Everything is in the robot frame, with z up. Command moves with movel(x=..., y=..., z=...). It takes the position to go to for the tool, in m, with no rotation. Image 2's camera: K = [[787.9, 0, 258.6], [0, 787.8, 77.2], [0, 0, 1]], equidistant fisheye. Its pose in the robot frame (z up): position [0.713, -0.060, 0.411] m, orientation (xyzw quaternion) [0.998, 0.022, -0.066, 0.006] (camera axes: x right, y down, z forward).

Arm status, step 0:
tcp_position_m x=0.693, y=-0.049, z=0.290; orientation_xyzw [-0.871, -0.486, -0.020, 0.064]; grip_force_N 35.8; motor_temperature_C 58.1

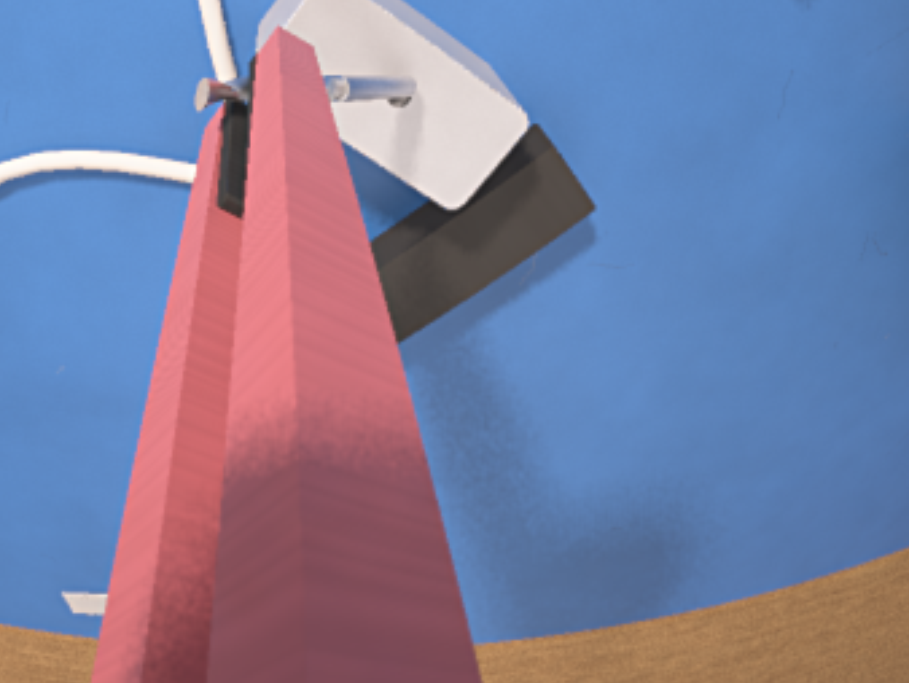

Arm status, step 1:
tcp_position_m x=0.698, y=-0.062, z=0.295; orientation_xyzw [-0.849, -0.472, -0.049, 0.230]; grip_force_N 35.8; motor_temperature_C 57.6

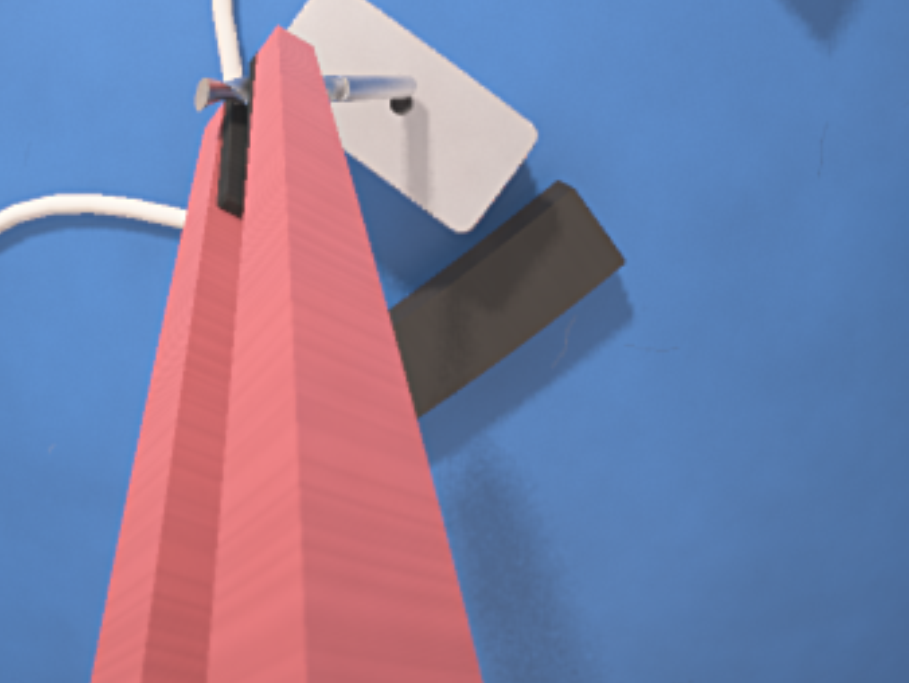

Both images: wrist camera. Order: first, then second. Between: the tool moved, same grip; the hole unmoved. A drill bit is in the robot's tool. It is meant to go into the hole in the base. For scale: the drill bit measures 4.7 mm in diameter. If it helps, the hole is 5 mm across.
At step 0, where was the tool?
x=0.693, y=-0.049, z=0.290

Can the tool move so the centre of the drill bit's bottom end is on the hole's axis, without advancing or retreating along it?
movel(x=0.697, y=-0.066, z=0.295)
